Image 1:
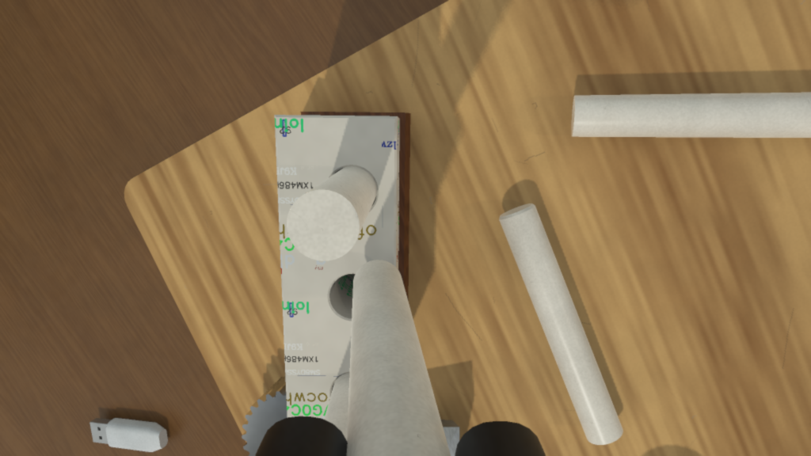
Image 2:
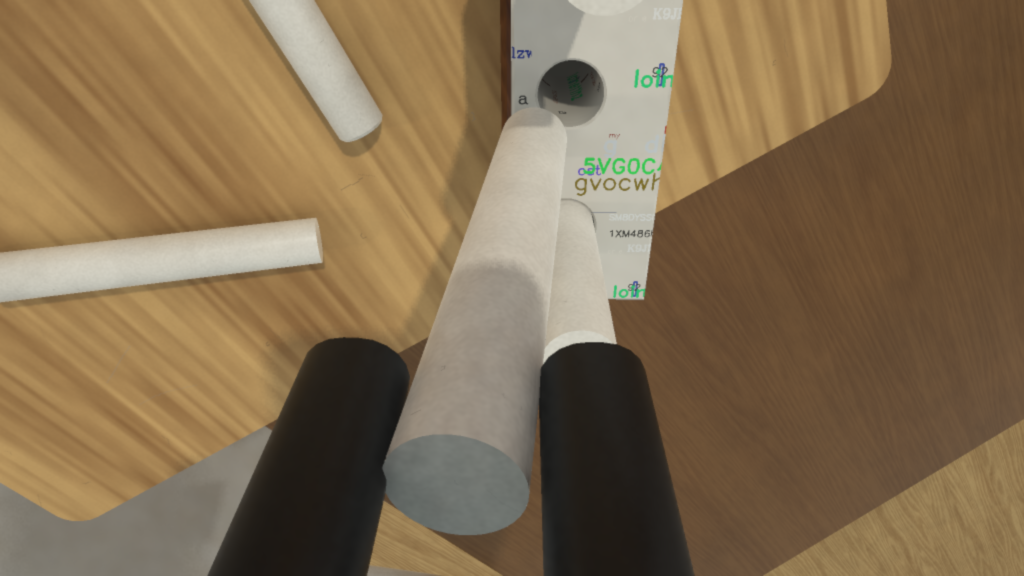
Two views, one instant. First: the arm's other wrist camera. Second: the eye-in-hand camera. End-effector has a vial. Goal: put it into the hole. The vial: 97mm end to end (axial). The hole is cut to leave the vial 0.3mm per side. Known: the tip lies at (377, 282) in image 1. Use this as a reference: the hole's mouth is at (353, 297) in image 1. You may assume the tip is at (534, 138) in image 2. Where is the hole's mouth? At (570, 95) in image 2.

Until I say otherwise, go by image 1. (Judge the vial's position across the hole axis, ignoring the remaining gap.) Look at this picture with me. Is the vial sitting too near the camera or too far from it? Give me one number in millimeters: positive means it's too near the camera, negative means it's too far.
+9.1 mm
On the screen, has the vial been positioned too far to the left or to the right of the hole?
It has been positioned too far to the right.
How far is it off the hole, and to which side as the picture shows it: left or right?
6.2 mm to the right
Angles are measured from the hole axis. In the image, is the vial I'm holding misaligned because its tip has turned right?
No
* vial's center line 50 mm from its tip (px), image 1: (386, 356)
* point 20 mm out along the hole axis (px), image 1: (345, 320)
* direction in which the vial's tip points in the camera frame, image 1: [-0.09, -0.21, 0.97]
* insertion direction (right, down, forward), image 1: [0.00, -0.21, 0.98]
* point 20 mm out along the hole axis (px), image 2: (576, 124)
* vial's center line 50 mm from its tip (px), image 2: (509, 248)
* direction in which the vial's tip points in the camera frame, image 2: [0.11, -0.55, 0.83]
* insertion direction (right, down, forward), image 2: [0.01, -0.55, 0.83]
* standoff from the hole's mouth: 7.7 mm
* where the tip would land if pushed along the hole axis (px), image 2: (534, 126)
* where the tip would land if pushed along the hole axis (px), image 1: (379, 275)
